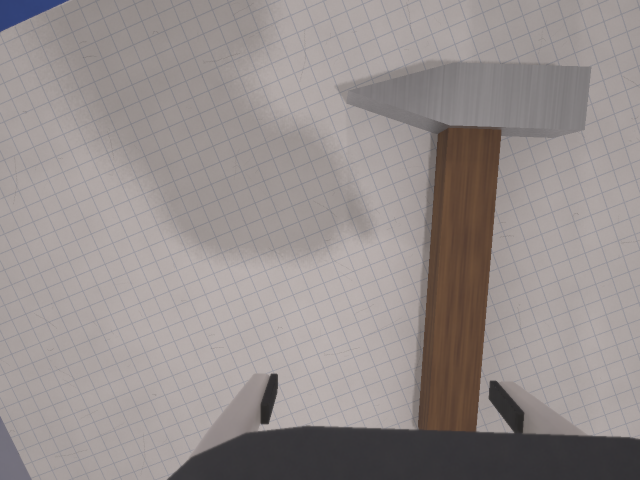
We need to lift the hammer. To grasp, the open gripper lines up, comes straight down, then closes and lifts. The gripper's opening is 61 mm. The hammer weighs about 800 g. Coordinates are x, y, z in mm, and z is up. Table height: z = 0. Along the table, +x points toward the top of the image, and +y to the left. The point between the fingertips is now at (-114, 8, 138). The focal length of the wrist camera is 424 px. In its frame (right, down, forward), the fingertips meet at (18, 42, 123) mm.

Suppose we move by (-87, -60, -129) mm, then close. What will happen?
It swings in the fingers, since they grip too far from its center of mass.

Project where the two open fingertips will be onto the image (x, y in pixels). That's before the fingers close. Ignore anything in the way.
(404, 427) and (504, 430)
